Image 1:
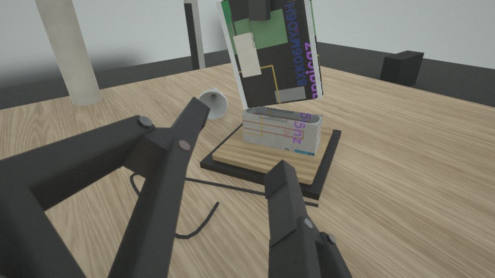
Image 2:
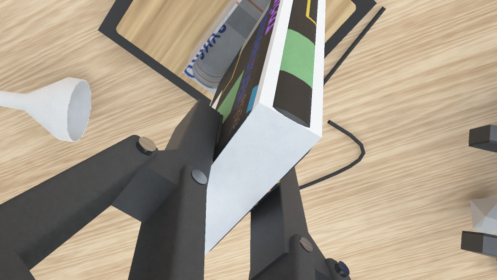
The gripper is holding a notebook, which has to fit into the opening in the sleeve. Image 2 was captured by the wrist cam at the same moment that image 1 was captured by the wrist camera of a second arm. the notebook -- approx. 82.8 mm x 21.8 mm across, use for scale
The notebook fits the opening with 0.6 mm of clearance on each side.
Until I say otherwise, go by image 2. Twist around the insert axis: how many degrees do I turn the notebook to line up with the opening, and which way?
9°, clockwise
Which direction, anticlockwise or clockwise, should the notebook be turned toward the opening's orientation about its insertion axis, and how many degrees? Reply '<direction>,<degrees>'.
clockwise,9
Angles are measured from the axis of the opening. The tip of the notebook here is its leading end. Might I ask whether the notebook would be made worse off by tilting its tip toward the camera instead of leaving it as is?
Yes
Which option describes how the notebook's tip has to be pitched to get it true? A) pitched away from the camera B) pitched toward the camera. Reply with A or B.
A
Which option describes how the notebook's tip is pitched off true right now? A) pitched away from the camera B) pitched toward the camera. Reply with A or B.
B
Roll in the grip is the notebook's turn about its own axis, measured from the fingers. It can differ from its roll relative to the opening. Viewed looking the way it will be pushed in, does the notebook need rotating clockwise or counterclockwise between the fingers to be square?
clockwise
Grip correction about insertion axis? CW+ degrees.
+9°
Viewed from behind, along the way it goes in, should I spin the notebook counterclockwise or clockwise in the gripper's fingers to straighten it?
clockwise
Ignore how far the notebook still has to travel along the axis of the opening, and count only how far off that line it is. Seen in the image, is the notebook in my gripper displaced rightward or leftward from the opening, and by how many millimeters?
Rightward, 11 mm
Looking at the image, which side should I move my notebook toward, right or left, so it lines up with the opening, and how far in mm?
Left, 11 mm
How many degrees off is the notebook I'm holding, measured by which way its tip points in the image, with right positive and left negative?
9°
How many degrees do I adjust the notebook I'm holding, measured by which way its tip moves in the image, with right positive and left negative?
-9°
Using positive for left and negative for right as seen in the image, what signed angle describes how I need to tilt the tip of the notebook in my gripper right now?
9°
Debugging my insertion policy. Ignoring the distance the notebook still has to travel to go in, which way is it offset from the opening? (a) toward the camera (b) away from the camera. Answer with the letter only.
b
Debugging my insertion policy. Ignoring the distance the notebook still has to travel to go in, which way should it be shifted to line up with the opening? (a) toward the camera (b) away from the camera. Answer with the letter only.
a
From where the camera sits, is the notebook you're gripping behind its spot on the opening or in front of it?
Behind
